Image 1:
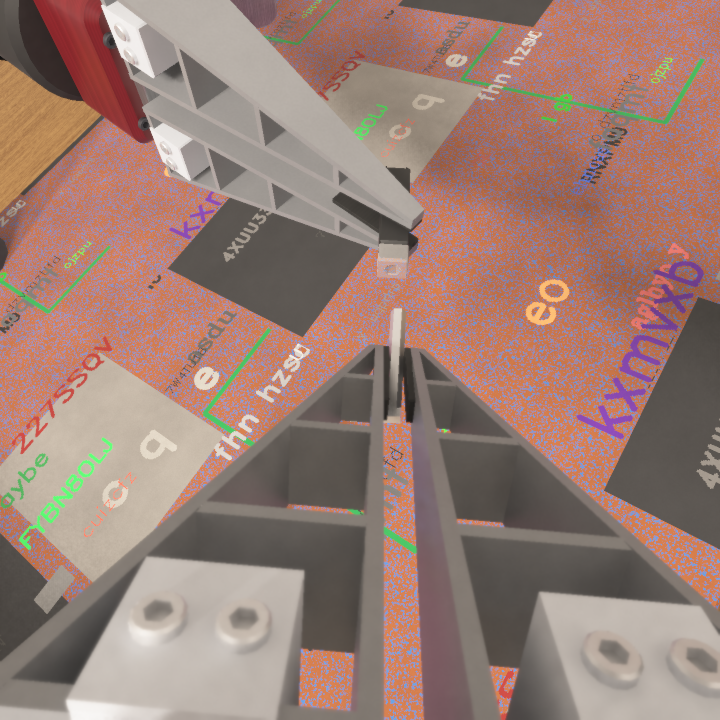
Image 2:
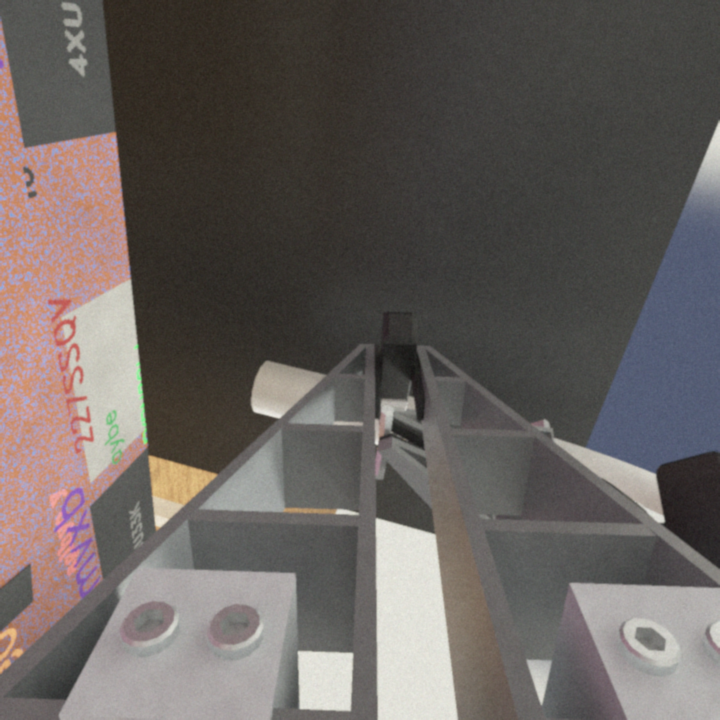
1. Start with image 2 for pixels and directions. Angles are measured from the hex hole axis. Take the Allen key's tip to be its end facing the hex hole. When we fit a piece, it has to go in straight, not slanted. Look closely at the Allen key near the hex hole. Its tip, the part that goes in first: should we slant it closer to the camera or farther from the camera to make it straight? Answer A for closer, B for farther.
A
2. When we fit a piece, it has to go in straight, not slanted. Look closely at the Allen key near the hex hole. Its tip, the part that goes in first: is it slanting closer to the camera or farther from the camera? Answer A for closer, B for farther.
B
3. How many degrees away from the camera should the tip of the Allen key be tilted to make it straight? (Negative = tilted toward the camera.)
-2°
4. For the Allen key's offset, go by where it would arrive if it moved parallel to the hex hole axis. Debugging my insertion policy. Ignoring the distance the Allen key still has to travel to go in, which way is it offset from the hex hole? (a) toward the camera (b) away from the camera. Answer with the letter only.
b
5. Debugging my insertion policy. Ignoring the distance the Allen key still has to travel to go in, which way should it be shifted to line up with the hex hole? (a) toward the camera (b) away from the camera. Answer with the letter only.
a
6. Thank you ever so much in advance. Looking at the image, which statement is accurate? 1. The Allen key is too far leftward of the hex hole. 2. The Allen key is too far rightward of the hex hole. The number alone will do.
1
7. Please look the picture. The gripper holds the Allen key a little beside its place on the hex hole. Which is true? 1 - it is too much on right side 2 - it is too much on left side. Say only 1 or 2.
2
